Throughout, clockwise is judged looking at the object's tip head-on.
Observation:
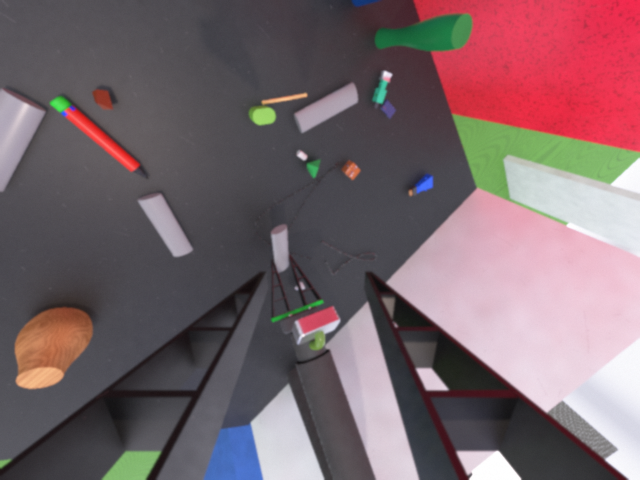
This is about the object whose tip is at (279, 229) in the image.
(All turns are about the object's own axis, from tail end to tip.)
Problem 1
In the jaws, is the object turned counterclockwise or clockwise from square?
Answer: Counterclockwise
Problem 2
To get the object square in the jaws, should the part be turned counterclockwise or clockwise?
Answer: Clockwise
